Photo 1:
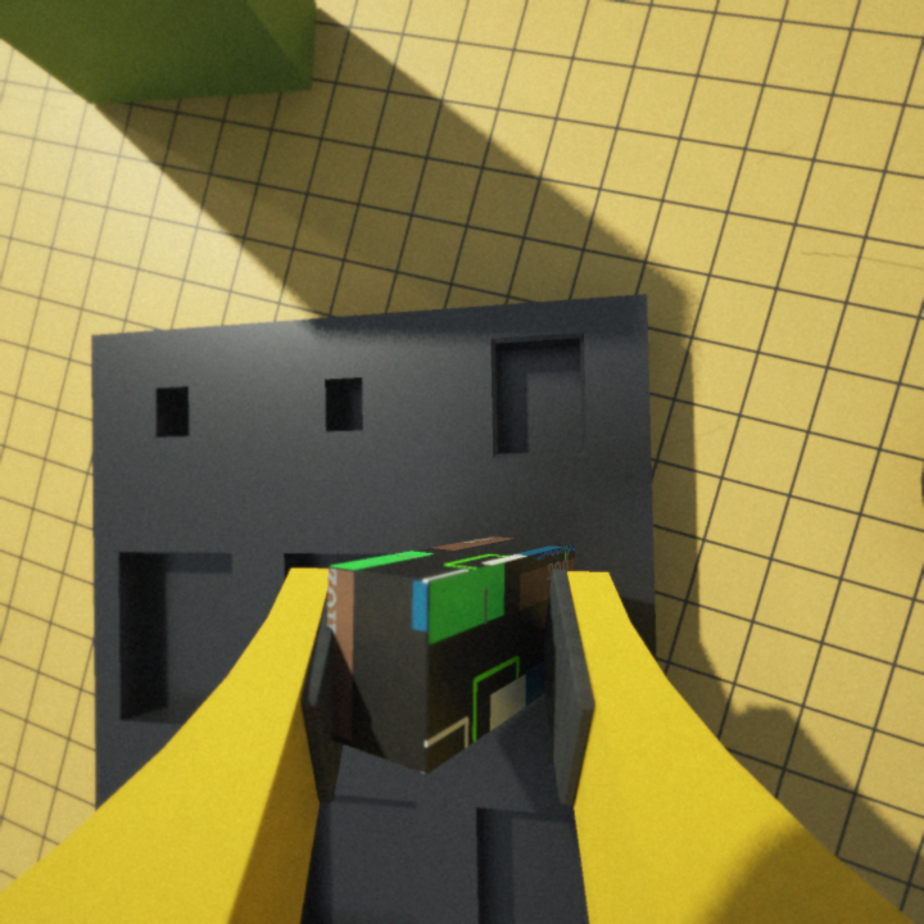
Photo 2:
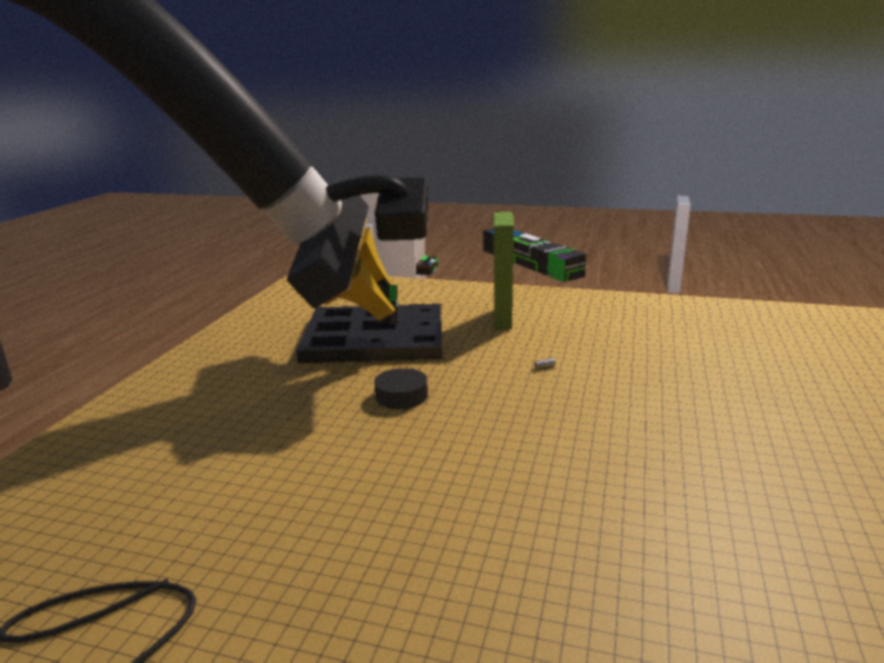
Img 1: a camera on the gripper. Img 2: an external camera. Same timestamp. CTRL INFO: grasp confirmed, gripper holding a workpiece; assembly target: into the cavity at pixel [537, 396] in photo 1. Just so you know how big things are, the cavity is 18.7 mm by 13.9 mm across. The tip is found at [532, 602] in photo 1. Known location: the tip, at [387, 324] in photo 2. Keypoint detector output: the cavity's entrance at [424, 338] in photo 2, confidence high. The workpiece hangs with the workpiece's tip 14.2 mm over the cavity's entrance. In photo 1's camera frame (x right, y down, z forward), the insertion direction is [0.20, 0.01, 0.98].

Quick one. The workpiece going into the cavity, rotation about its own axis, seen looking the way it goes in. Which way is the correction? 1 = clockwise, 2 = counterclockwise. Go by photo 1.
2
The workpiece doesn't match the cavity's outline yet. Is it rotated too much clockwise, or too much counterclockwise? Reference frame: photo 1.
It's rotated too much clockwise.
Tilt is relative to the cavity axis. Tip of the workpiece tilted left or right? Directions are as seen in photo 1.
Right
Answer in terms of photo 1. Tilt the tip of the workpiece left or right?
Left
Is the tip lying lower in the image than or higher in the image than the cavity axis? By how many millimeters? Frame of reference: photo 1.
31 mm lower
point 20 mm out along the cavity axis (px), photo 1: [526, 379]
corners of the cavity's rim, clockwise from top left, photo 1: [494, 342], [579, 337], [582, 451], [497, 453]
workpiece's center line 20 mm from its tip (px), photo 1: [452, 633]
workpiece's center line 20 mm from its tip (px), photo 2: [387, 301]
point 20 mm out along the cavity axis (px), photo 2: [423, 317]
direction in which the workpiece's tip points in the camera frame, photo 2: [0.02, 1.00, 0.02]
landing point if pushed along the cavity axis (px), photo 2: [388, 339]
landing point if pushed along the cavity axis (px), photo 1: [539, 583]
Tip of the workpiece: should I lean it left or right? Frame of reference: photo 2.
Right.
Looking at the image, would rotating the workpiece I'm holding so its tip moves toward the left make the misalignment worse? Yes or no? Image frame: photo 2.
Yes
